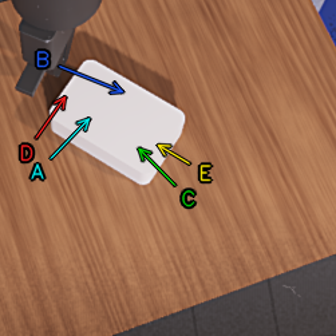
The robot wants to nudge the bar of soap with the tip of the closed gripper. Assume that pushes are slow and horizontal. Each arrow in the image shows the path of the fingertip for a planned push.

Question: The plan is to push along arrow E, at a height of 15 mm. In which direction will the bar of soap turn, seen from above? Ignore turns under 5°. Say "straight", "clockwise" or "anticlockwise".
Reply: straight
